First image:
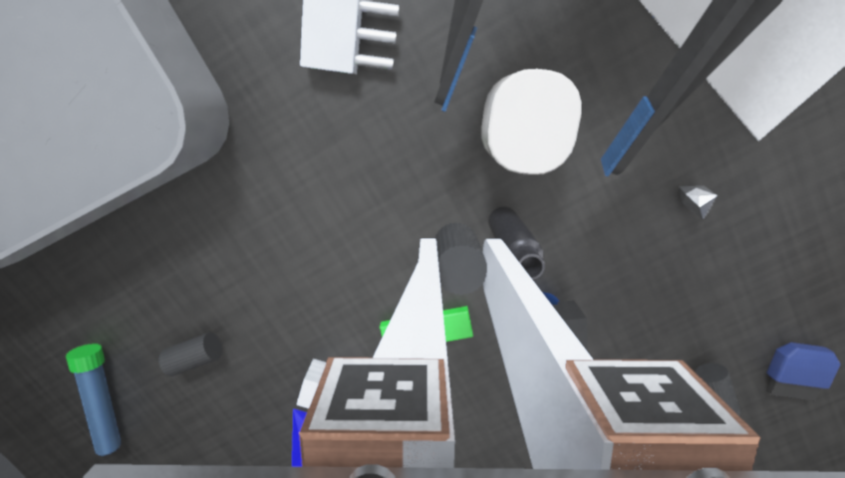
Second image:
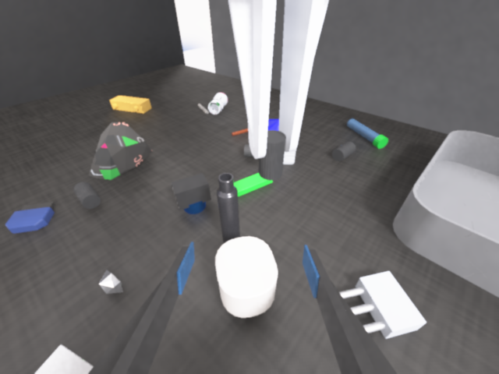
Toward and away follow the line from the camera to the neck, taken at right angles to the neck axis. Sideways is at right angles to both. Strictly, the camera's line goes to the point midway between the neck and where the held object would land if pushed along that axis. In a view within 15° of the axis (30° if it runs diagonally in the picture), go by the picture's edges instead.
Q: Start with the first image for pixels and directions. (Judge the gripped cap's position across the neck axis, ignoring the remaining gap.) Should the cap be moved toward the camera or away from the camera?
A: away from the camera
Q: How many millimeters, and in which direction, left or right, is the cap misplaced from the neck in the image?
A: 24 mm, left
